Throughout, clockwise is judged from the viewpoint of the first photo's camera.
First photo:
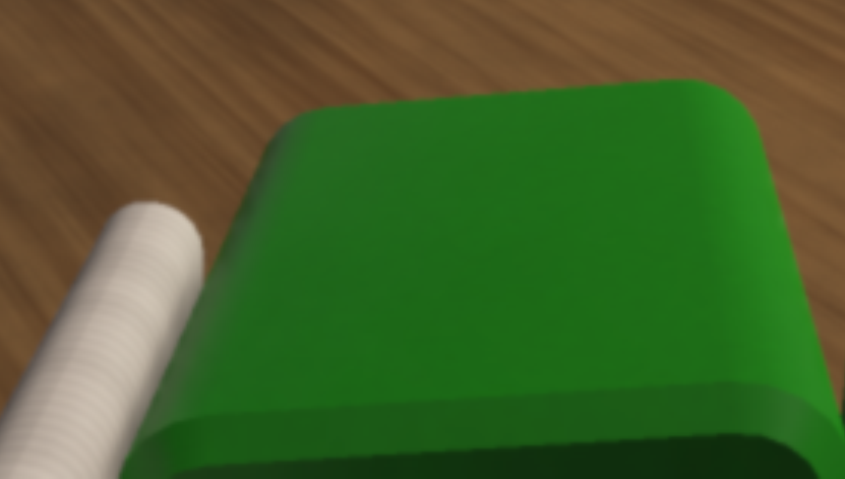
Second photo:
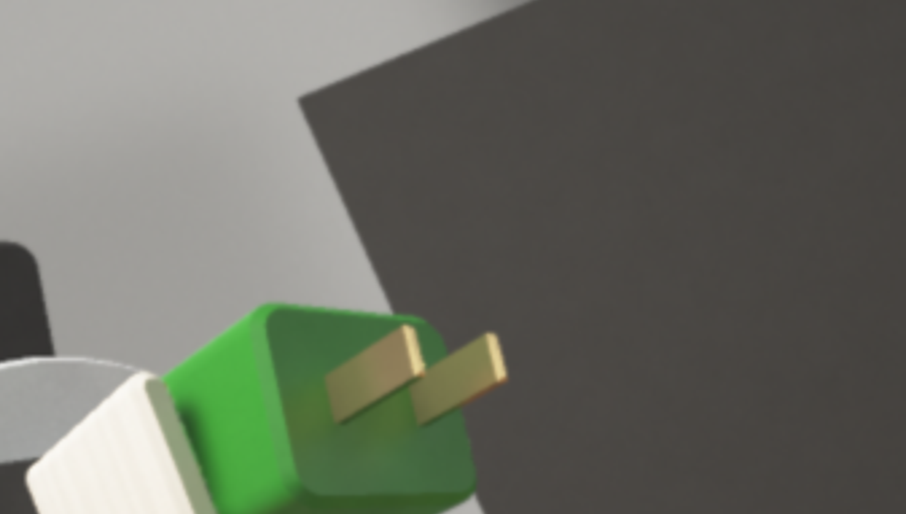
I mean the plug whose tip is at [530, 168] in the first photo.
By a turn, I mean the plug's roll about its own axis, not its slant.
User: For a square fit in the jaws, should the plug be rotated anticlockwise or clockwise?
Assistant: Clockwise

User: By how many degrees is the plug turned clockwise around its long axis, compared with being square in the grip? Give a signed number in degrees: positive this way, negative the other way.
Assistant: -9
